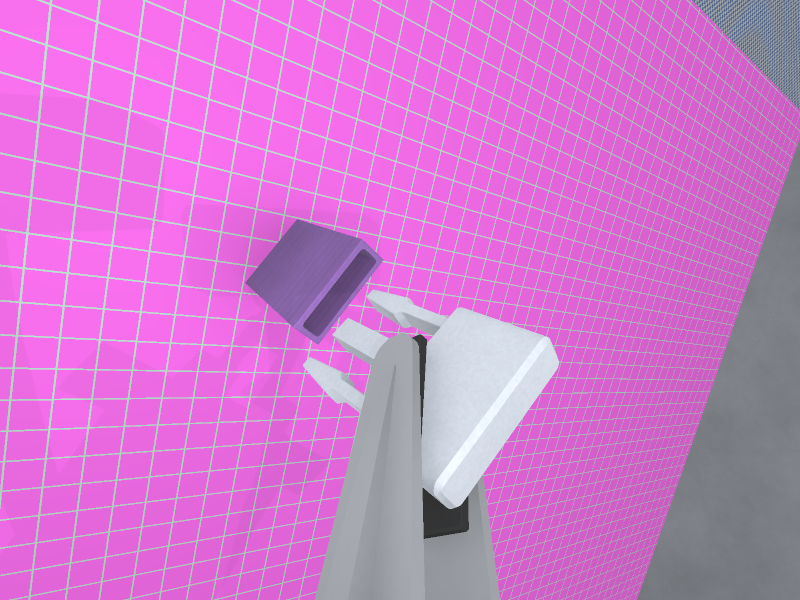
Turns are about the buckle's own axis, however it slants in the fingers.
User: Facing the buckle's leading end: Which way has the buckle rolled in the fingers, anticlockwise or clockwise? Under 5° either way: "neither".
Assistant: Anticlockwise
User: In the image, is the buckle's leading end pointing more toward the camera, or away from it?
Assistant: Away
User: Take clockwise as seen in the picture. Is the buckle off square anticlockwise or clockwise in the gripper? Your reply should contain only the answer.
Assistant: Clockwise
